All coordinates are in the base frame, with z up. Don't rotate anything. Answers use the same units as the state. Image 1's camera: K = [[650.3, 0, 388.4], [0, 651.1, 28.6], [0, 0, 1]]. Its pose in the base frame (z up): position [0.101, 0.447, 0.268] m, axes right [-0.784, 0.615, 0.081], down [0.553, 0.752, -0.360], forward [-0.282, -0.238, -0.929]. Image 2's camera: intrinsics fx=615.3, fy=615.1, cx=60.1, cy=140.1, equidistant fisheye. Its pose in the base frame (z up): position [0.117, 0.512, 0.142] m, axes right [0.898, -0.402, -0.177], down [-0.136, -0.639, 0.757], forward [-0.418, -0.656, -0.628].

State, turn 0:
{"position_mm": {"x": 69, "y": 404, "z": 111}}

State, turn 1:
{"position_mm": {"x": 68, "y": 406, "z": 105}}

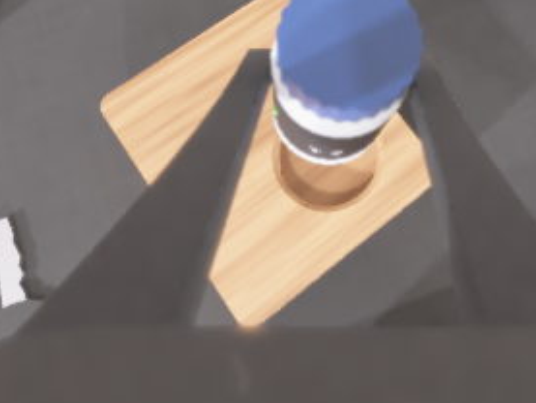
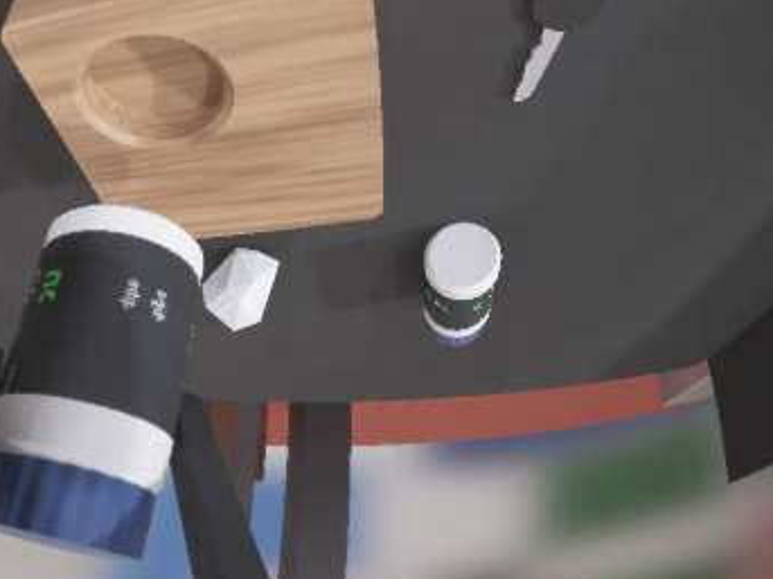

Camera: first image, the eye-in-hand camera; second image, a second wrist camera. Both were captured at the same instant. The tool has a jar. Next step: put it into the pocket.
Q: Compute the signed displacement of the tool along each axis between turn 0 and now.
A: {"x": -1, "y": 2, "z": -6}
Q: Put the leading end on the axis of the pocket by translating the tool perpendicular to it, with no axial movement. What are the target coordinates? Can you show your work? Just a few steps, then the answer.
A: Now at {"x": 68, "y": 406, "z": 105}
Move by {"x": 4, "y": 5, "z": 0}
x: 68 + 4 = 72
y: 406 + 5 = 411
z: 105 + 0 = 105
Final answer: {"x": 72, "y": 411, "z": 105}
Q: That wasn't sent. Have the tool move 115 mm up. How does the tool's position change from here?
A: {"x": 0, "y": 0, "z": 115}
